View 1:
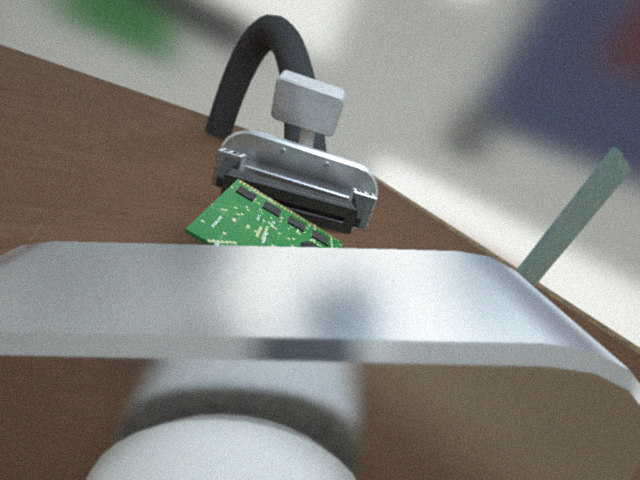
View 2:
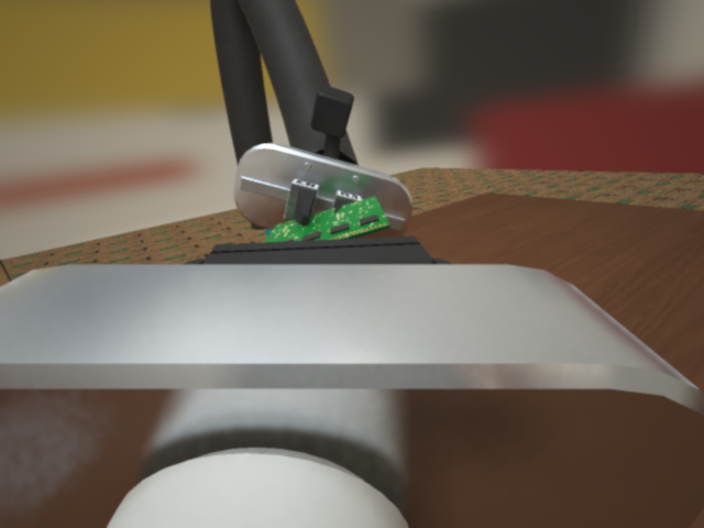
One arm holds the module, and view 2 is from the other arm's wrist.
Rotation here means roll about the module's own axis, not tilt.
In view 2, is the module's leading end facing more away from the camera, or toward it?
Toward

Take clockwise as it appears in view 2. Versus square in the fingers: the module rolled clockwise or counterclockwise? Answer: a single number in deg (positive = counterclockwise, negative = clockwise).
31.5

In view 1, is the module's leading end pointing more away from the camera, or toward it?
Away

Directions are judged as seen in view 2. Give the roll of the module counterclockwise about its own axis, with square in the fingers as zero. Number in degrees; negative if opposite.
31.5
